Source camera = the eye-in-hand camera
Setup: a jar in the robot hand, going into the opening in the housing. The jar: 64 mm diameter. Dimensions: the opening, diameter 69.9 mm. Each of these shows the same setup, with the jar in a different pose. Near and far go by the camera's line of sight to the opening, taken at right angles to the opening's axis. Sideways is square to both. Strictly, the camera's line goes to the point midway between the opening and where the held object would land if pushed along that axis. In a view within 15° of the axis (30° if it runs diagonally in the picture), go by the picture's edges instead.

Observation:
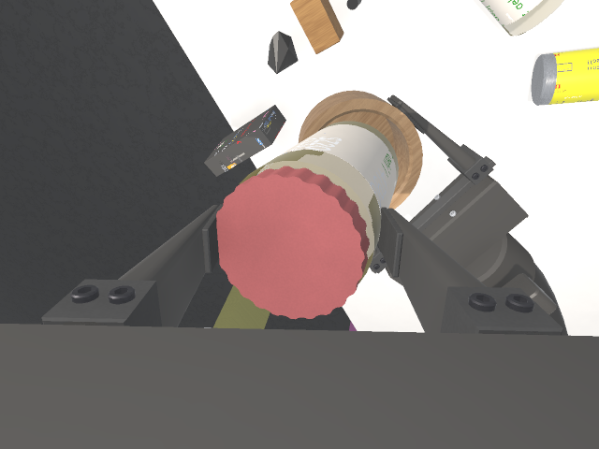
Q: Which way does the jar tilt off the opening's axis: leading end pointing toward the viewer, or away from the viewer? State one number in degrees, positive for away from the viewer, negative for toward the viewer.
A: 8

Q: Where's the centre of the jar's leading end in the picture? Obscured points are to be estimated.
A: (349, 169)

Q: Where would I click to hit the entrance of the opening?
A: (359, 164)

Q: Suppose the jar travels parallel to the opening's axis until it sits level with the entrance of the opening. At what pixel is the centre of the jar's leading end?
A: (347, 164)

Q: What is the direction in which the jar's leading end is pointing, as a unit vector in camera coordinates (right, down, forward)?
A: [0.31, -0.37, 0.87]

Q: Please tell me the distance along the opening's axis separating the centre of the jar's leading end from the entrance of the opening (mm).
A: 12.6

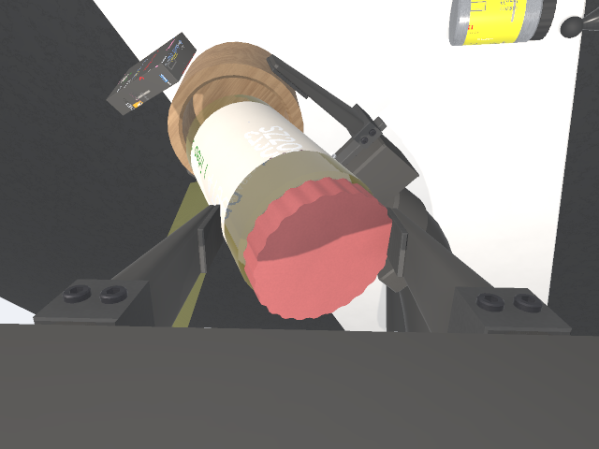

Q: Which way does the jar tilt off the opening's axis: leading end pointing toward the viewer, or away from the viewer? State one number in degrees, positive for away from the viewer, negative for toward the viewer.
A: 5

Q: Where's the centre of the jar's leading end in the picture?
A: (237, 145)

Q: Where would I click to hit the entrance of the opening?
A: (237, 133)

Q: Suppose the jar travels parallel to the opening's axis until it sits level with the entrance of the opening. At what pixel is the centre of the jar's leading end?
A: (237, 138)

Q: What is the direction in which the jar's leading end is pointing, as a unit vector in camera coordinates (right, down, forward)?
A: [-0.40, -0.52, 0.75]

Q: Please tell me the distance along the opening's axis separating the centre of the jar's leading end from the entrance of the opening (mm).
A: 10.0

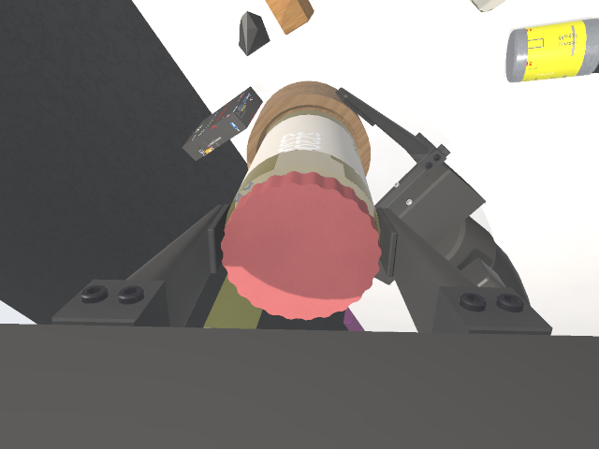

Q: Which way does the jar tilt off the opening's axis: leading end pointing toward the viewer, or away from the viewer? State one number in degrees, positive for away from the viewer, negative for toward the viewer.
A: 1

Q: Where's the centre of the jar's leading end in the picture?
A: (308, 158)

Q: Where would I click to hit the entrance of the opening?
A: (308, 158)

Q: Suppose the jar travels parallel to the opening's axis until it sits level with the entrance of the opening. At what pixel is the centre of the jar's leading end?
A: (308, 152)

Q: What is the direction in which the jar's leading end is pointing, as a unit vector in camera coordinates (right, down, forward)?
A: [0.05, -0.45, 0.89]

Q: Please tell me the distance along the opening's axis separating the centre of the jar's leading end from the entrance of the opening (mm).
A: 11.9

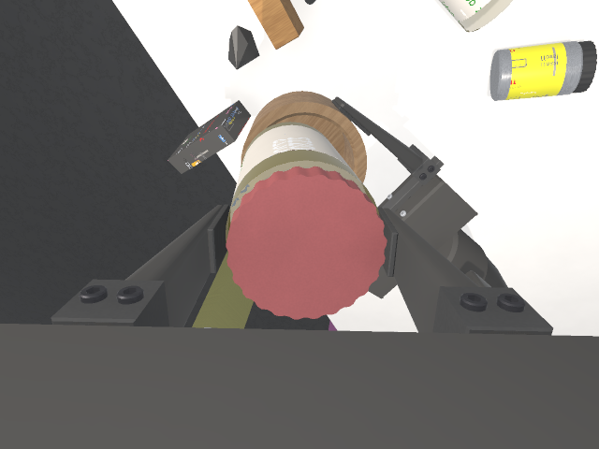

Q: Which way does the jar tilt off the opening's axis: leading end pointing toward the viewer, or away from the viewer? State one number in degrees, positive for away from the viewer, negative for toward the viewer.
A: 3

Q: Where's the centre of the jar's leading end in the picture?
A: (290, 169)

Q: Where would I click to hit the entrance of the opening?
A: (304, 167)

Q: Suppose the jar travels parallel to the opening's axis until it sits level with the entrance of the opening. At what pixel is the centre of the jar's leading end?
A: (290, 167)

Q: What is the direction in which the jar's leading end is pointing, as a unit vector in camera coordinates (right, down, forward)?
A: [-0.07, -0.38, 0.92]

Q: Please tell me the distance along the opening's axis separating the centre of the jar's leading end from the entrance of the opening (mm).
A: 5.2

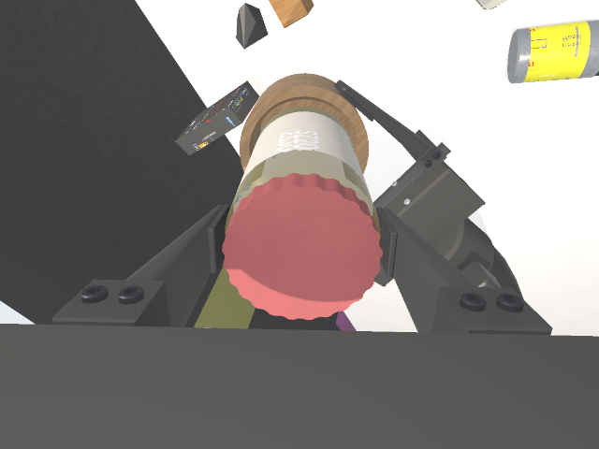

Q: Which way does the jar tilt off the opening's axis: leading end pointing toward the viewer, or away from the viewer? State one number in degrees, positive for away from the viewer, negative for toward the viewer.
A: 0

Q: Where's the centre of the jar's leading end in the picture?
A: (304, 154)

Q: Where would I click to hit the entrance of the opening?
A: (304, 153)

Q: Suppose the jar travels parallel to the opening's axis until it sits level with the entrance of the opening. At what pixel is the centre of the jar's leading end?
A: (304, 153)

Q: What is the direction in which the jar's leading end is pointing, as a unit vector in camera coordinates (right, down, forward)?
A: [0.02, -0.48, 0.88]

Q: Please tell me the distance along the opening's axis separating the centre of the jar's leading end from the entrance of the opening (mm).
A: 3.2

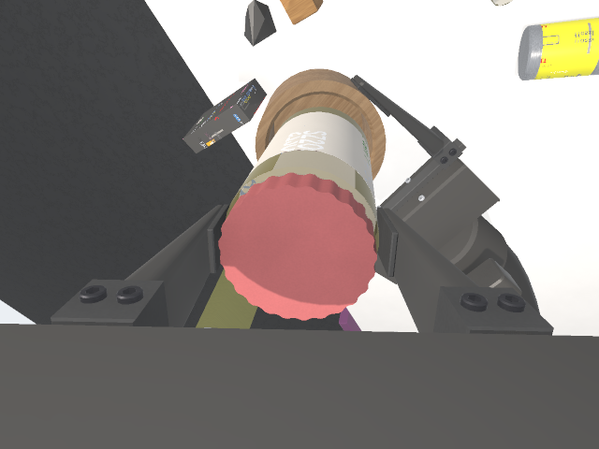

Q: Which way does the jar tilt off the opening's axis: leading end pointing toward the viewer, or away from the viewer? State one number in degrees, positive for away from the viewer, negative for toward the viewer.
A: 1

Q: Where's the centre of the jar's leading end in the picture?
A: (320, 155)

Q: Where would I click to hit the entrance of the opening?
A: (320, 148)

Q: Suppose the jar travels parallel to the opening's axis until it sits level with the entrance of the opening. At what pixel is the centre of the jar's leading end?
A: (320, 153)

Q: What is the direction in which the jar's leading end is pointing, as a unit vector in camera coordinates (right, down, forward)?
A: [0.12, -0.47, 0.87]

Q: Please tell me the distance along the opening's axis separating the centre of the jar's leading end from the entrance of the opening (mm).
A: 3.3

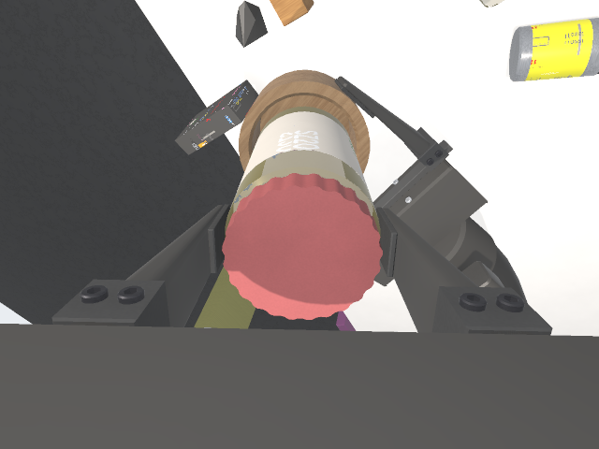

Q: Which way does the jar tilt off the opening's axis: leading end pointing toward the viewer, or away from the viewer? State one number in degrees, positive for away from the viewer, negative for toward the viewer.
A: 0

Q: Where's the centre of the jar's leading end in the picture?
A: (304, 154)

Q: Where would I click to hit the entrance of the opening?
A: (304, 150)

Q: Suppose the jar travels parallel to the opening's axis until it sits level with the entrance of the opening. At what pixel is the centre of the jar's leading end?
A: (304, 154)

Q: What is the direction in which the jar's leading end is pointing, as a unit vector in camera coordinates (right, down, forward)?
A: [0.02, -0.48, 0.88]

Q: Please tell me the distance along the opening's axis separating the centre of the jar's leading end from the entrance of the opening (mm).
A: 0.3

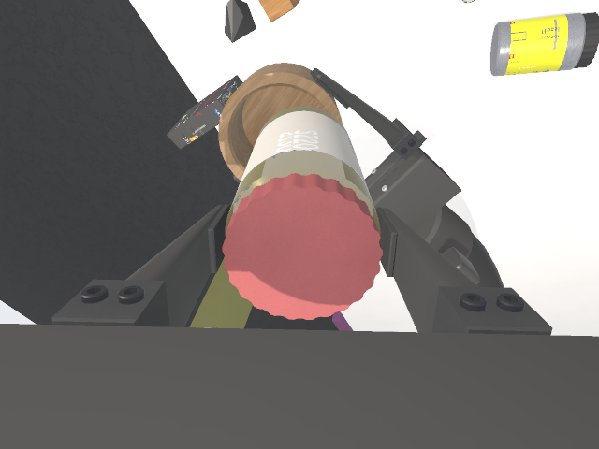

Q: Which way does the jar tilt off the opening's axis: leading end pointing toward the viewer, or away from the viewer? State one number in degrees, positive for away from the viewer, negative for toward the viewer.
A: 0

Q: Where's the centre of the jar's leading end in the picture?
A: (303, 154)

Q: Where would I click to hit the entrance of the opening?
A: (281, 139)

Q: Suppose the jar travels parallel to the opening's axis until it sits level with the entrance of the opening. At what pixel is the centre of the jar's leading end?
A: (303, 147)

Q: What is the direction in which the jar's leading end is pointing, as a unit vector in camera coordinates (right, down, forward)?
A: [0.01, -0.48, 0.88]

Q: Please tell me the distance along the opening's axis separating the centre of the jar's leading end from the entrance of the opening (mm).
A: 15.2
